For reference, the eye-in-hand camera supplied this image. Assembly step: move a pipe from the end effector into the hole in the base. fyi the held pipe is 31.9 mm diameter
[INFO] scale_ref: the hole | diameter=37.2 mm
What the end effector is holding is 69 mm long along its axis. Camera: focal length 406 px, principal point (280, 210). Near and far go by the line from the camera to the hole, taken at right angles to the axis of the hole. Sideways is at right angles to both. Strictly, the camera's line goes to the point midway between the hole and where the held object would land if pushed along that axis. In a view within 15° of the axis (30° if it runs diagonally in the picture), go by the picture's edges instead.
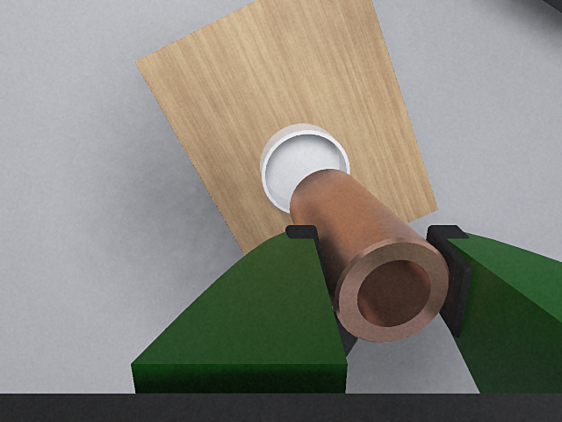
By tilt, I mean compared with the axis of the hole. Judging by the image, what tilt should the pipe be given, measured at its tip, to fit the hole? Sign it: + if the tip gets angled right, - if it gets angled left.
4°
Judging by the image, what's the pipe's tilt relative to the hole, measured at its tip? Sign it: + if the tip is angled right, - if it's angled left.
-4°
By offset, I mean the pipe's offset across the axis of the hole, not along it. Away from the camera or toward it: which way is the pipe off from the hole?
away
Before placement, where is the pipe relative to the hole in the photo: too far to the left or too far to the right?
It's too far to the right.
